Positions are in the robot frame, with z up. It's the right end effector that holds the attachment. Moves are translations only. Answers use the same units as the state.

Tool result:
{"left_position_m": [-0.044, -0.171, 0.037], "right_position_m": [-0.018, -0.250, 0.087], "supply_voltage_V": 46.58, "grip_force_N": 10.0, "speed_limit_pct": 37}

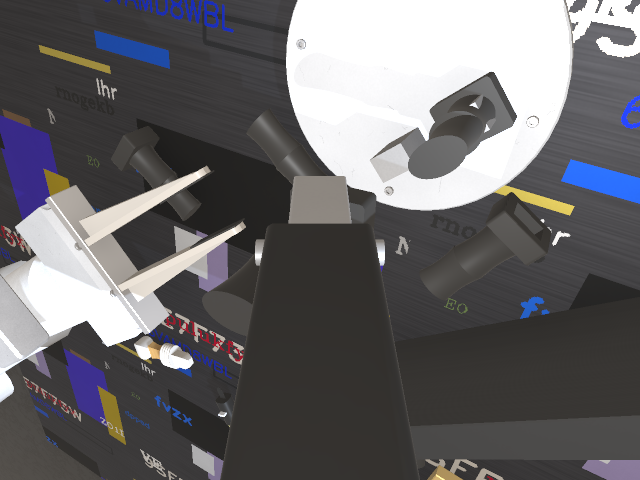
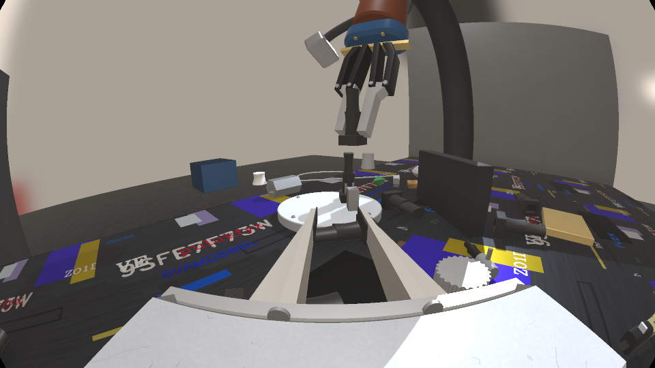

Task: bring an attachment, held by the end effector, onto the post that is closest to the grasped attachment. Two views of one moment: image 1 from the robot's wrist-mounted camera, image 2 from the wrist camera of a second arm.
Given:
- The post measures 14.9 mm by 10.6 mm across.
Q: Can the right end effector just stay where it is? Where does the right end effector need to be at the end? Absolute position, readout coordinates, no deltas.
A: [-0.018, -0.250, 0.087]
